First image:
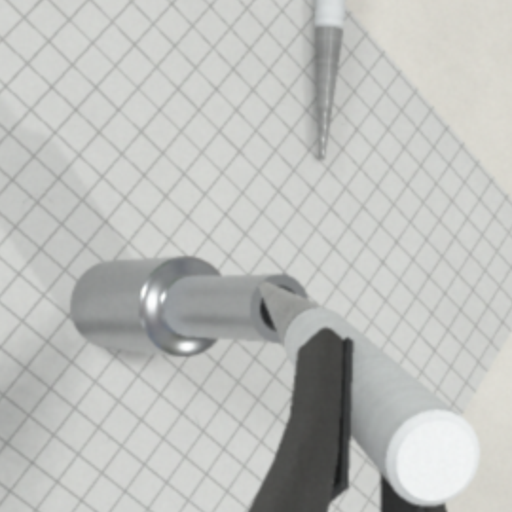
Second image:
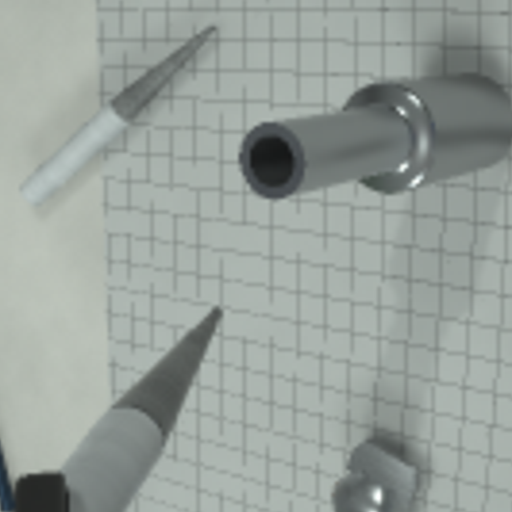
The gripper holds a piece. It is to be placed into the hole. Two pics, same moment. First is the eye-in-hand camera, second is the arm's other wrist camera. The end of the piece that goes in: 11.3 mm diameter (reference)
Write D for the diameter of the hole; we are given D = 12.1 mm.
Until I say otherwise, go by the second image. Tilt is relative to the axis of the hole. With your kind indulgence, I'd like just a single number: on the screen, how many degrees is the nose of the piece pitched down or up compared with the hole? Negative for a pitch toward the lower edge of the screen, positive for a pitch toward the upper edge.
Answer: +14°
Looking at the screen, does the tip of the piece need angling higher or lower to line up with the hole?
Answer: Lower
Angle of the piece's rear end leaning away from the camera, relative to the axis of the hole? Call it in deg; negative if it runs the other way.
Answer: -17
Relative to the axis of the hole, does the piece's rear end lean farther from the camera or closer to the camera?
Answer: Closer
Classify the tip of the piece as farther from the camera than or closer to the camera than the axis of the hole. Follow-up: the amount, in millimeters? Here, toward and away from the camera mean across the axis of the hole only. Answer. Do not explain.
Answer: Closer, 4 mm
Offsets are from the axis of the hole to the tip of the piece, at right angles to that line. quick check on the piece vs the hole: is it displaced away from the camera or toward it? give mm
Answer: toward the camera, 4 mm
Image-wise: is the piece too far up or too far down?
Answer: Too far down
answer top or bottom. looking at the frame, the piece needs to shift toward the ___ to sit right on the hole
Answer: top
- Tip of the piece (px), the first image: (264, 286)
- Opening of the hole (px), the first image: (280, 308)
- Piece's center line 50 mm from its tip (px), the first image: (315, 338)
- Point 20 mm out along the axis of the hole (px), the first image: (321, 309)
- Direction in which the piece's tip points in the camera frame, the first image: [-0.27, -0.11, 0.96]
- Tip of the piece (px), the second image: (216, 313)
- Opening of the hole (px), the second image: (271, 161)
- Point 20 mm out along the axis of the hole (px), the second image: (220, 171)
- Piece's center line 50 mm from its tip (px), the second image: (133, 432)
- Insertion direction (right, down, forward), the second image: [0.69, -0.25, 0.68]
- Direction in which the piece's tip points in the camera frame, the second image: [0.38, -0.42, 0.82]
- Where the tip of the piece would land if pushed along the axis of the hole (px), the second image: (321, 274)
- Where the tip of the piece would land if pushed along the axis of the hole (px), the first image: (183, 287)
